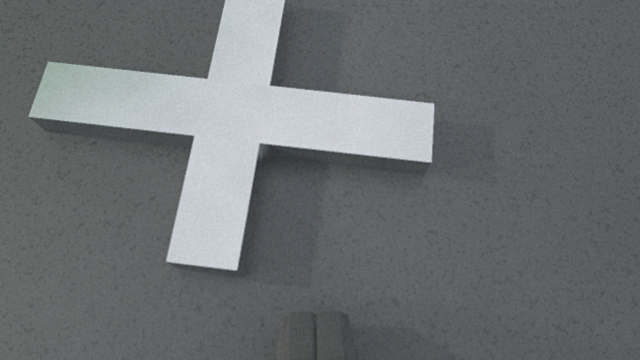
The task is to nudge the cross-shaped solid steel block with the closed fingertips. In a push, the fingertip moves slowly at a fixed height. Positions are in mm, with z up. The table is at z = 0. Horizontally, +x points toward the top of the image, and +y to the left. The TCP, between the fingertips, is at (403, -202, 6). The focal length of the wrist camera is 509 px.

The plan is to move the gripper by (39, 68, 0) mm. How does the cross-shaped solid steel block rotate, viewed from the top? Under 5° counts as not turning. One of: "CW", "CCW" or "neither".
CW

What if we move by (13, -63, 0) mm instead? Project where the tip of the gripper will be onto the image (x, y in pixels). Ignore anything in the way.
(529, 286)
